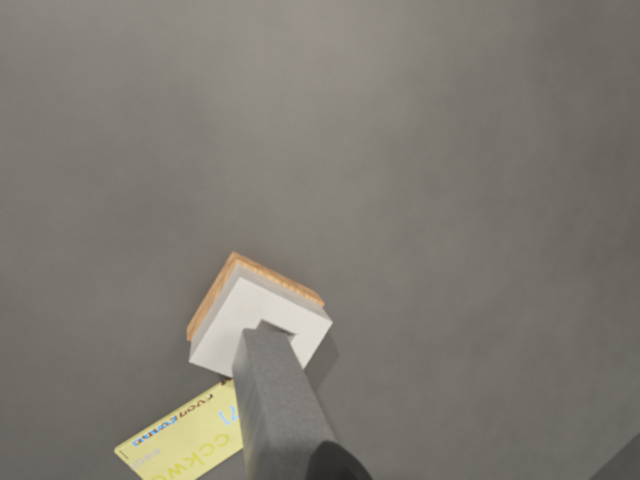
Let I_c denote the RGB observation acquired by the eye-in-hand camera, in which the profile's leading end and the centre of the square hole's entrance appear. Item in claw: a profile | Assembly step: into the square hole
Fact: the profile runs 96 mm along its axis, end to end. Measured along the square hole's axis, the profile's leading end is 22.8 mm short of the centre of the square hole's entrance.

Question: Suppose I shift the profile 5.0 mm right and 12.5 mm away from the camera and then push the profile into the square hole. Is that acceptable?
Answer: Not yet. Roll the profile 14.7 degrees clockwise, as seen from its back end. Then make that move, and guide it straight in.

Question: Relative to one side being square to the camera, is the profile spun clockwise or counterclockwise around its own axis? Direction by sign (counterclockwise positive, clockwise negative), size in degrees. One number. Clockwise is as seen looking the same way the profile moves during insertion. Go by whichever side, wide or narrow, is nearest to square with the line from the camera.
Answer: -30.3
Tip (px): [259, 351]
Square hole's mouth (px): [269, 345]
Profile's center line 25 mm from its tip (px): [270, 387]
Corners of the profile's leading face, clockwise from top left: [243, 327], [287, 333], [274, 373], [230, 369]
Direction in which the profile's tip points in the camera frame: [-0.32, -0.24, 0.92]
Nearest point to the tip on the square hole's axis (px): [276, 371]
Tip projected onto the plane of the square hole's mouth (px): [253, 326]
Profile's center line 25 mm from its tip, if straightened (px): [267, 387]
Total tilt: 2.4 degrees
